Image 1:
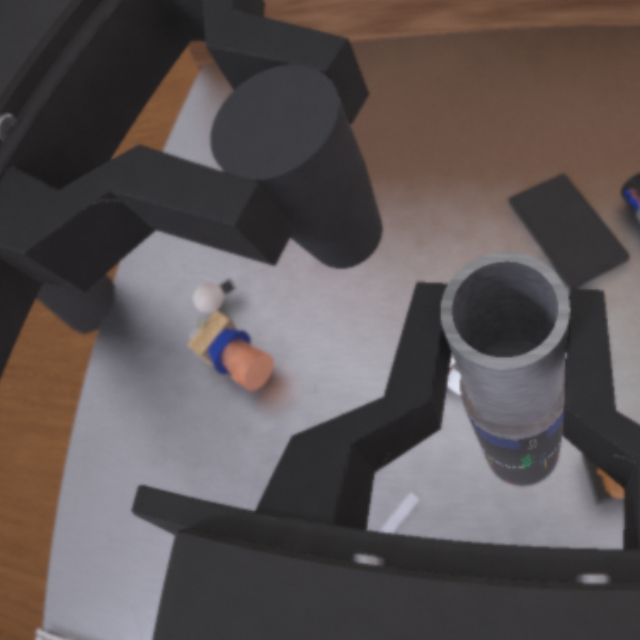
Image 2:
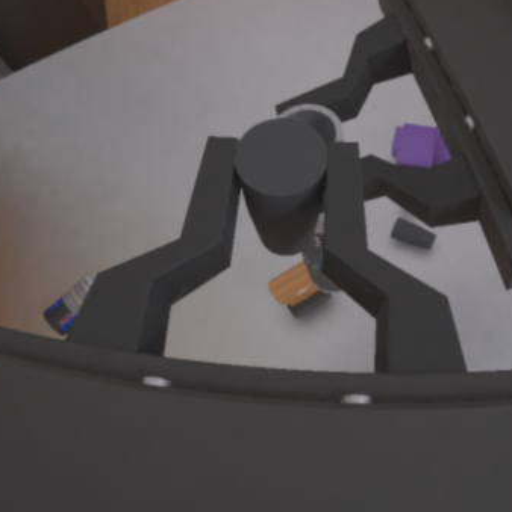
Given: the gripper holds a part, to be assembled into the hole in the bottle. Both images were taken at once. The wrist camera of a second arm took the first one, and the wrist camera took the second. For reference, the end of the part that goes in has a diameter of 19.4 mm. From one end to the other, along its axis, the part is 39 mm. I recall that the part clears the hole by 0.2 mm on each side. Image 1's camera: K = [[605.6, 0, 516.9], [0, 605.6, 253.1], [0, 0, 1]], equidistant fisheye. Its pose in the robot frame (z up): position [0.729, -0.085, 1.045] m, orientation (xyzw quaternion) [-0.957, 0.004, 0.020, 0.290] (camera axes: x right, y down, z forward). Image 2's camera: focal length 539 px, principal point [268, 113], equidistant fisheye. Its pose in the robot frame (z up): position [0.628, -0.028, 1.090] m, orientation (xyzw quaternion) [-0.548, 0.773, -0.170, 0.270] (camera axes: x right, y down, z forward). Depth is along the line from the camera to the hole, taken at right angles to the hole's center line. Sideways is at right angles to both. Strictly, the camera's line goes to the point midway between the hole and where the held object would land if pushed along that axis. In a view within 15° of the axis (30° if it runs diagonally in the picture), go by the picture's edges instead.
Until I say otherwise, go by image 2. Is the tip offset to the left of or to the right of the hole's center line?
left
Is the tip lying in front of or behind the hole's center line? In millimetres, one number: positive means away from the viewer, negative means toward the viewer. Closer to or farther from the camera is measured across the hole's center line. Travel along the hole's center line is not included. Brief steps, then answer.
Image 2: tip at [286, 231], hole at [305, 134]
Image 1: tip at [345, 233], hole at [504, 307]
Let g be the gap along the axis, d the offset away from image 2's camera, and s the offset to the right in image 2
s ≈ -13.3 mm
In image 2 it looks -25.3 mm out along the axis: 0.56 g + 0.82 d + 0.06 s = -25.3
In image 1 it looks -29.7 mm across the axis (right is positive): 0.99 d - 0.17 s = -29.7
Solving: g = 3.5 mm, d = -32.3 mm
So: -32.3
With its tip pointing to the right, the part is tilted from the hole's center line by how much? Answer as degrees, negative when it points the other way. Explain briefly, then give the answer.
Tip at [286, 231]
30 mm back along its center line: [282, 176]
If it were straight, that would be at [267, 180]
The difference has a component of 16.1 px to the right
At about 4.3 px/mm, that's 16.1 / 4.3 = 3.7 mm
Its tail end leans asin(3.7 / 30) = 7° that way, so its tip points to the left
So: -7
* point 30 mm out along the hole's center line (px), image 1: [493, 216]
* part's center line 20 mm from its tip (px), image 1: [312, 183]
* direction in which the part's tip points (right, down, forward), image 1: [0.04, 0.40, 0.92]
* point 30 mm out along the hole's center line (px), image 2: [291, 74]
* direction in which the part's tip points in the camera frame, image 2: [0.06, 0.61, 0.79]
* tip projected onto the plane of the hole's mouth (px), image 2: [288, 236]
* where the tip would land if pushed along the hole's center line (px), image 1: [350, 242]
